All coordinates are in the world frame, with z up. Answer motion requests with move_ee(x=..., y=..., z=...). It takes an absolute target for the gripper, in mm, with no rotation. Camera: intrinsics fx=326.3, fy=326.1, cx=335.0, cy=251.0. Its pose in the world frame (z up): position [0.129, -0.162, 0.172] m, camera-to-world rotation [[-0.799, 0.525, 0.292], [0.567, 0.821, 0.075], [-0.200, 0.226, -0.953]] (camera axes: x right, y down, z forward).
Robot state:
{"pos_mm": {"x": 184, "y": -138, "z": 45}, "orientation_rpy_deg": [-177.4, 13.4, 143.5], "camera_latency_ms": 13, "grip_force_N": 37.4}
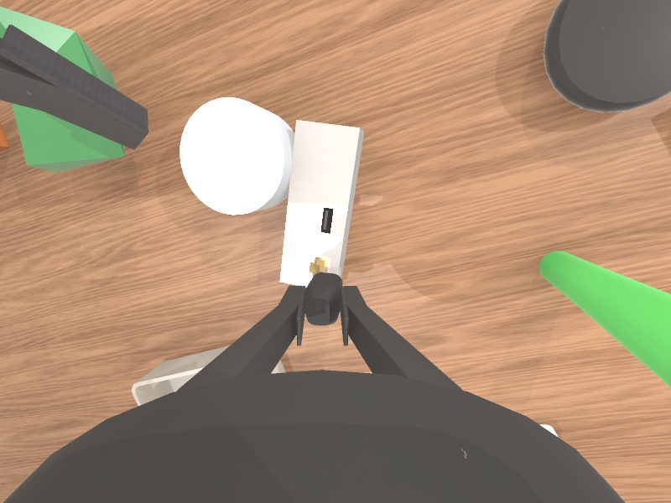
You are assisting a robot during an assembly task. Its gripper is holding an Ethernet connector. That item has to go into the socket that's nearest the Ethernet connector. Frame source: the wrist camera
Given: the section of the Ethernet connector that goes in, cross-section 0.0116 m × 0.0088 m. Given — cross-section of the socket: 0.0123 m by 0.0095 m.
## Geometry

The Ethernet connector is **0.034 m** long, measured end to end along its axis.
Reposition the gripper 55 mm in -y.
move_ee(x=184, y=-193, z=45)
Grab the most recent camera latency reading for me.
13 ms
